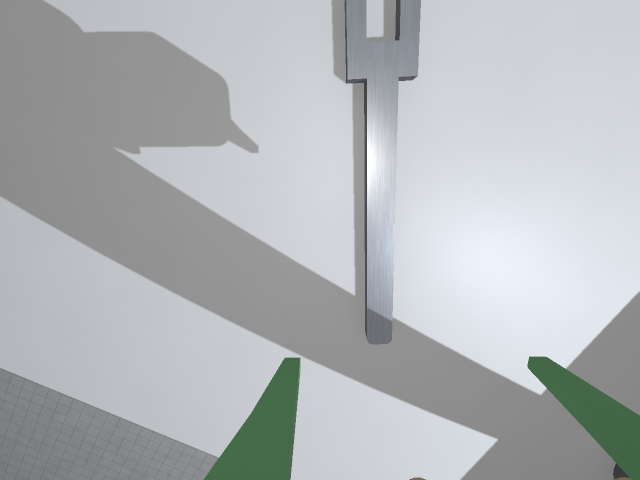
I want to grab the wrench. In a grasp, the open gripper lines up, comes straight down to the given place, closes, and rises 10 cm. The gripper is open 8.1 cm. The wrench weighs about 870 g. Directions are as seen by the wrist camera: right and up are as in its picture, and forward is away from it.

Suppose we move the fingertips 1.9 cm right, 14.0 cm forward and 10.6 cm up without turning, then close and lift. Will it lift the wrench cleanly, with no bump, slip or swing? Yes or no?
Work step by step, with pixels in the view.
Open fingertips: (335, 165) and (432, 164)
Their height above the table: 0.8 cm
Way in: clear.
The fingers overlap it by 0.6 cm from their tips.
Width at the pads: 2.3 cm
Once gripped, the pads press on it head-on.
Weight: about 870 g
Center of mass: (379, 178), 1.1 cm horizontally from the middle of where it's gripped
The pads can hold that.
Answer: Yes
